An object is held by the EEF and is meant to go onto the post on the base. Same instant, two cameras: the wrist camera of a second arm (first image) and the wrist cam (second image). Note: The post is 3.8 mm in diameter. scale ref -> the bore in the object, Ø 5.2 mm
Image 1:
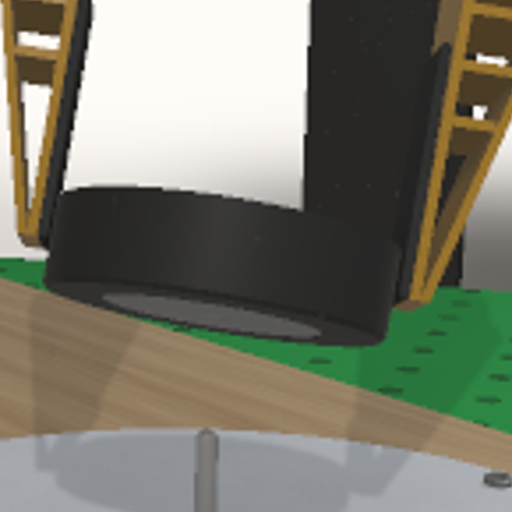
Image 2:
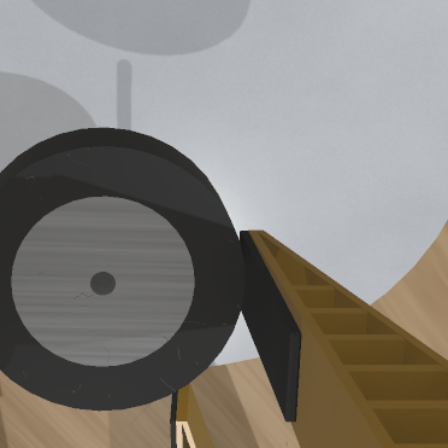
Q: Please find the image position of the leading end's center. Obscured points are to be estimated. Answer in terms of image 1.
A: (211, 316)

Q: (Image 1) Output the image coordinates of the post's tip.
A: (207, 431)

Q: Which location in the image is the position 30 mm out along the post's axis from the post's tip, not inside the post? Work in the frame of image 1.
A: (211, 255)

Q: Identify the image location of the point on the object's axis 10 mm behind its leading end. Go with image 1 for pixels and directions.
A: (221, 258)

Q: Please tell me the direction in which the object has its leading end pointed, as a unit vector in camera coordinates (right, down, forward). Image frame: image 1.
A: [-0.17, 0.98, -0.02]

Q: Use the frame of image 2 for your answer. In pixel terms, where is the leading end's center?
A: (101, 252)

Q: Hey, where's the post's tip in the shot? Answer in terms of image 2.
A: (111, 212)

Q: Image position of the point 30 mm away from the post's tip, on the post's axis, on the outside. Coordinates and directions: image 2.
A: (92, 299)

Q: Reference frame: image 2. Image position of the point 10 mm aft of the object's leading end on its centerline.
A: (102, 272)

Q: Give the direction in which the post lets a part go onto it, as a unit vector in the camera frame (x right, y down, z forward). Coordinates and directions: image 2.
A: [0.16, -0.48, 0.86]

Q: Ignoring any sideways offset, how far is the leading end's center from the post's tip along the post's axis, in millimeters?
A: 19 mm

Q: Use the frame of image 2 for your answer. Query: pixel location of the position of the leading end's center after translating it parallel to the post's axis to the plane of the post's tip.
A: (112, 200)

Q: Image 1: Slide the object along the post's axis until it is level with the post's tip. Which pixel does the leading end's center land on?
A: (208, 425)

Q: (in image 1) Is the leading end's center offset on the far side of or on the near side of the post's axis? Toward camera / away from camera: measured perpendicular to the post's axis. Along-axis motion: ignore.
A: far side

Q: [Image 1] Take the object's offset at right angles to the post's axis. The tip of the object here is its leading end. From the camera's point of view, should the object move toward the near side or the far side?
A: Toward the near side.

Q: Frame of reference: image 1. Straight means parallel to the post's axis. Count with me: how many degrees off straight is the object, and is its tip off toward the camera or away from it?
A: 18 degrees, toward the camera.

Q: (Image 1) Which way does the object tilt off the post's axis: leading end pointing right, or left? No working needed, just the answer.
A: left

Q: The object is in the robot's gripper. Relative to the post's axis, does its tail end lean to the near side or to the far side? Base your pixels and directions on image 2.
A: near side

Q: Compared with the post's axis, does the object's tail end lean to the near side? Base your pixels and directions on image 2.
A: yes
